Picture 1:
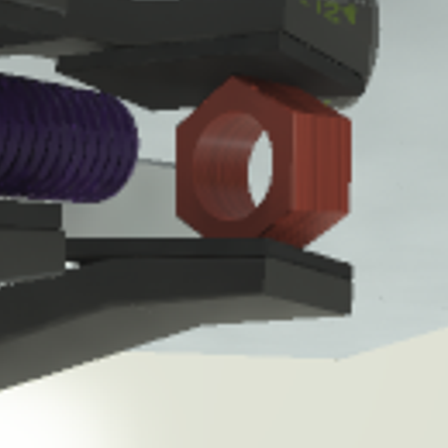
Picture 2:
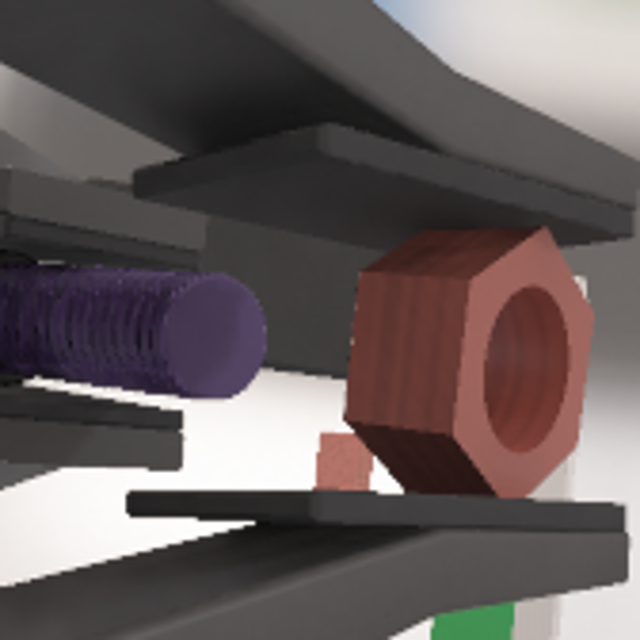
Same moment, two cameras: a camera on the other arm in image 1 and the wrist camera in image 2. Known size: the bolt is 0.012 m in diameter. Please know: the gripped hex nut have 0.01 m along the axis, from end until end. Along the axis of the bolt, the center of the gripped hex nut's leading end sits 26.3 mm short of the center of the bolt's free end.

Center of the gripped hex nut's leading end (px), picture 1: (231, 166)
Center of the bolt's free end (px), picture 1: (95, 148)
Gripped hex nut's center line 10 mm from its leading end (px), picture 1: (286, 171)
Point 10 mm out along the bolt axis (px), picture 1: (150, 155)
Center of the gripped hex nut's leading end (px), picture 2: (420, 358)
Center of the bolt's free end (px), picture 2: (218, 338)
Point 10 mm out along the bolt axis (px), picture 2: (288, 345)
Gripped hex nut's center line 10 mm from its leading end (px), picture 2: (526, 370)
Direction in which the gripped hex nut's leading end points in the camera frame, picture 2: [-0.87, -0.15, 0.46]
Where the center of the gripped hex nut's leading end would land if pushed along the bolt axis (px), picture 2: (220, 339)
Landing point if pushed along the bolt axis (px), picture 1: (97, 147)

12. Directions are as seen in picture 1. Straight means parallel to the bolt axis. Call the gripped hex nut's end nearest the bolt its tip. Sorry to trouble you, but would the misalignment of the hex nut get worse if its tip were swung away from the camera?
Yes

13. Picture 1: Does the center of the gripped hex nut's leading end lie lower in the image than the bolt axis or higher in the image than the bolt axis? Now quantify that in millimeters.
Higher, 0.1 mm

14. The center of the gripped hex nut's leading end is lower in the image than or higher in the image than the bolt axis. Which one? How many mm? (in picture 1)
Higher, 0.1 mm
